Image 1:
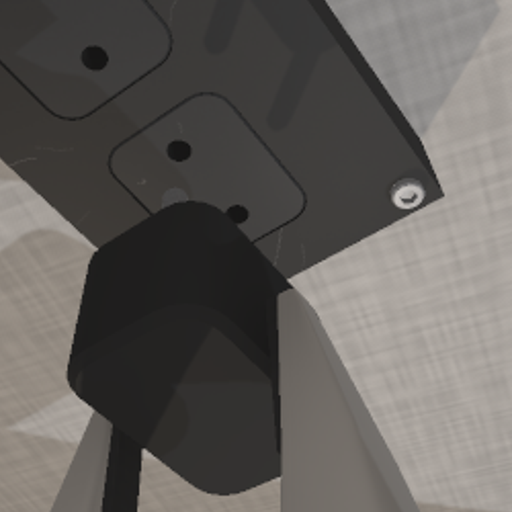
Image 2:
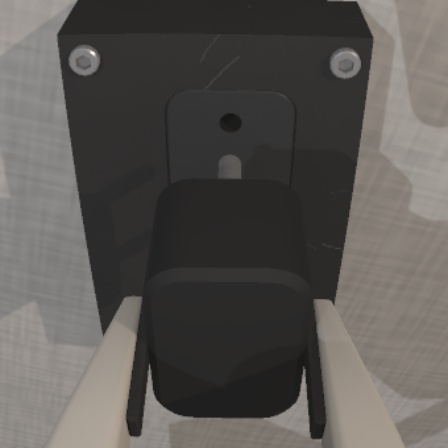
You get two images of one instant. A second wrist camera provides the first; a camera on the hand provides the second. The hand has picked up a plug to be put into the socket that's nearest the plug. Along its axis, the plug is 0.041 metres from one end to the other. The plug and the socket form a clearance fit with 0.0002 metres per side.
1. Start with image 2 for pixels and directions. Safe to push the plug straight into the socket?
Yes. It's lined up and straight, so guide it straight in.
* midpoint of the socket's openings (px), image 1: [208, 183]
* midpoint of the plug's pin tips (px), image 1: [208, 230]
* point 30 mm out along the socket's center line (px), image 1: [208, 287]
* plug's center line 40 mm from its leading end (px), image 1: [206, 411]
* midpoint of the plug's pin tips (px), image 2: [229, 200]
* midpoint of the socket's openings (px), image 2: [230, 159]
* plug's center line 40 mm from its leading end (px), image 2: [227, 354]
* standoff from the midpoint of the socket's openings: 14.9 mm
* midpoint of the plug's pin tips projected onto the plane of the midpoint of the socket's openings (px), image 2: [230, 159]
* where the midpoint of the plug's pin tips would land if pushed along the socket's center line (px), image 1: [208, 183]
